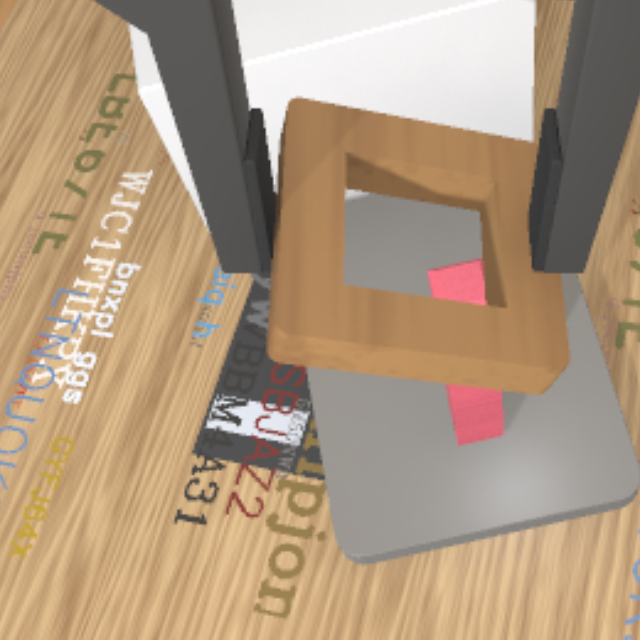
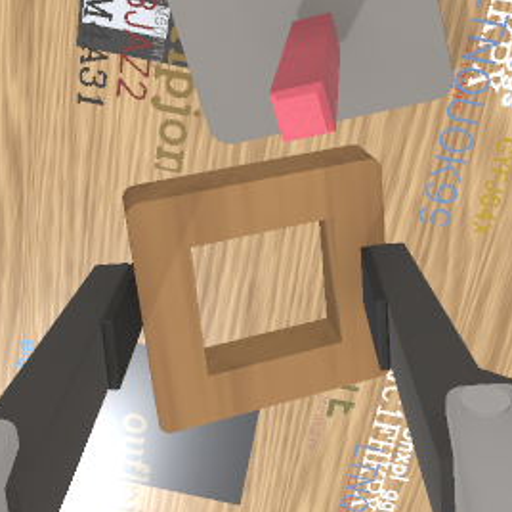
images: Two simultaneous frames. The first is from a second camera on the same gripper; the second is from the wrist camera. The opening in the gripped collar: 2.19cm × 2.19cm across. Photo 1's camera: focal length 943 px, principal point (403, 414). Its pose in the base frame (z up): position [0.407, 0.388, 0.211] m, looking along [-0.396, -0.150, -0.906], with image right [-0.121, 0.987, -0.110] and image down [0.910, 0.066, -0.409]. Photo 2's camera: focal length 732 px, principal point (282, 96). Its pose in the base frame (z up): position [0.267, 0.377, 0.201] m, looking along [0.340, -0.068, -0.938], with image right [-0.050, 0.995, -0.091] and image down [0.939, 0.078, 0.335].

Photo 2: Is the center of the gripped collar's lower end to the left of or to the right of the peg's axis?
Left
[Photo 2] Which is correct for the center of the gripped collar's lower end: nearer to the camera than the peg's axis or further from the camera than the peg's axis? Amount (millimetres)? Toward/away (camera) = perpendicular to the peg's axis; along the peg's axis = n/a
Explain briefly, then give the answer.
Photo 2: leading end at (258, 274), peg at (302, 115)
Photo 1: leading end at (410, 260), peg at (462, 284)
Let g be the gap along the axis, d the offset away from photo 2's camera, and s the offset to the right in photo 2
s ≈ -2.1 mm
In photo 2 it looks 26.6 mm out along the axis: 0.36 g + 0.93 d + 0.02 s = 26.6
In photo 1 it looks 4.0 mm out along the axis: 0.53 g - 0.81 d - 0.26 s = 4.0
Solving: g = 31.6 mm, d = 16.4 mm
Final answer: 16.4 mm further
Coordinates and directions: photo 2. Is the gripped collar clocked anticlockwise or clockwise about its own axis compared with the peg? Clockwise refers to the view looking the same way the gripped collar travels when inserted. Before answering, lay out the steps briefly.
Across its leading end, its midline runs from (138, 301) to (368, 249)
Matched to the peg, that would run from (144, 320) to (365, 231)
So it's rolled about 11° clockwise
Final answer: Clockwise
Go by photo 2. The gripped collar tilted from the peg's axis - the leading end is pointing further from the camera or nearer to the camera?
Further
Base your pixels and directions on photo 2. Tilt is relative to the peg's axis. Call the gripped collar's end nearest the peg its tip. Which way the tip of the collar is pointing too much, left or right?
It points too much to the left.
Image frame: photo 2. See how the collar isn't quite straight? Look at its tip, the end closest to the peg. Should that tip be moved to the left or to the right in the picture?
Right
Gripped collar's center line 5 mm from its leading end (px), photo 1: (420, 239)
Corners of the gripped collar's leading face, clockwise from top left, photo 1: (279, 132), (528, 177), (548, 397), (265, 362)
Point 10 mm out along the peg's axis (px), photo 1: (459, 252)
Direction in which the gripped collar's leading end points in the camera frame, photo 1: [-0.26, 0.44, 0.86]
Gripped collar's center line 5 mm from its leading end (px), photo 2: (266, 289)
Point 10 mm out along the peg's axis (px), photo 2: (298, 134)
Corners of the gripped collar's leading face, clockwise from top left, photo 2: (120, 186), (362, 141), (374, 348), (155, 405)
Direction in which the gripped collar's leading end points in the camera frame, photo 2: [-0.28, -0.25, 0.93]
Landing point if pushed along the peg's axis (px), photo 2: (277, 187)
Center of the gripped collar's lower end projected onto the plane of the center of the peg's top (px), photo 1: (429, 362)
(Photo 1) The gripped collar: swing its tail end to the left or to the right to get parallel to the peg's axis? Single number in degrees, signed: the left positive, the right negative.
22
